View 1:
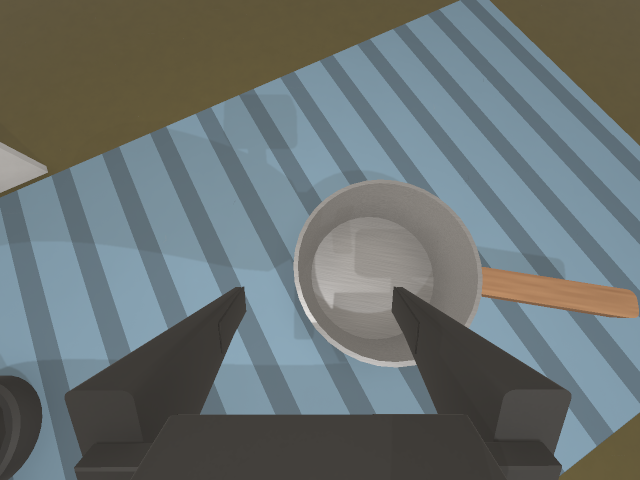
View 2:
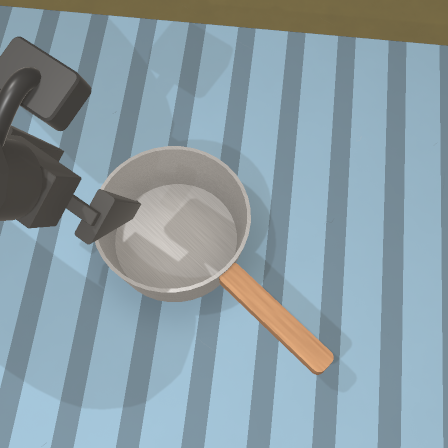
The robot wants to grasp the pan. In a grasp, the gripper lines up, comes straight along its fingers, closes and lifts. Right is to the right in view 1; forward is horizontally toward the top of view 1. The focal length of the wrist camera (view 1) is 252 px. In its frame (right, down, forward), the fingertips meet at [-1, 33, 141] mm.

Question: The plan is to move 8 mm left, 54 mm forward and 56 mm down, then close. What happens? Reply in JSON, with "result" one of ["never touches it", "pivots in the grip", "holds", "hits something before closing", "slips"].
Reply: {"result": "pivots in the grip"}

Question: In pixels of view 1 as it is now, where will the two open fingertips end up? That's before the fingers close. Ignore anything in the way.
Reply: [260, 234] and [359, 234]

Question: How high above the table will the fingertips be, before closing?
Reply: 60 mm
